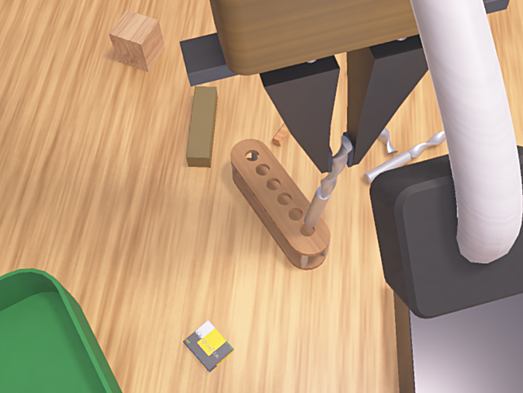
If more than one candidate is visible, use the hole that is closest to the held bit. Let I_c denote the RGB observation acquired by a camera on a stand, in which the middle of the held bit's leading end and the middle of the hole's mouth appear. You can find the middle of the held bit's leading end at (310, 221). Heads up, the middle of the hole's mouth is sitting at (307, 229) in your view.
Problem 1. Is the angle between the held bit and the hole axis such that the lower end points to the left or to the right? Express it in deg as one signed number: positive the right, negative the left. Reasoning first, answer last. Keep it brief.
Lower end at (310, 221)
50 mm back along its center line: (328, 182)
If it were straight, that would be at (317, 176)
The difference has a component of 11.6 px to the right
At about 1.83 px/mm, that's 11.6 / 1.83 = 6.3 mm
Its top leans asin(6.3 / 50) = 7° that way, so its lower end points to the left
Answer: -7
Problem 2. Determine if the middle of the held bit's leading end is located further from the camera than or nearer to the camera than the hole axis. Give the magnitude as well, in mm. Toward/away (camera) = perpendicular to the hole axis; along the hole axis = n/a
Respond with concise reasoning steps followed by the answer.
Lower end at (310, 221), hole at (307, 229)
Gap along the axis ≈ 10.7 mm
Pushed straight in, it lands at (309, 229)
Its miss has a component of 0.6 px further from the camera
Scale that way ≈ 1.34 px/mm
Offset = 0.6 / 1.34 = 0.4 mm
Answer: 0.4 mm further
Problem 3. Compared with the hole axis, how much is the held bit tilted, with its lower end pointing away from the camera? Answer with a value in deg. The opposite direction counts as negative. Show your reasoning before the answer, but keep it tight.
If it were straight, the held bit would be seen about 30° from end-on
It's seen about 28° from end-on
Its top leans 30 - 28 = 2° nearer to the camera, so its lower end points further from the camera
Answer: 2
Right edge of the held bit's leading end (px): (315, 222)
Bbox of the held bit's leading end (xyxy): [304, 216, 315, 226]
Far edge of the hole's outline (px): (308, 223)
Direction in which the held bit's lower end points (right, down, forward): [-0.13, 0.34, 0.93]
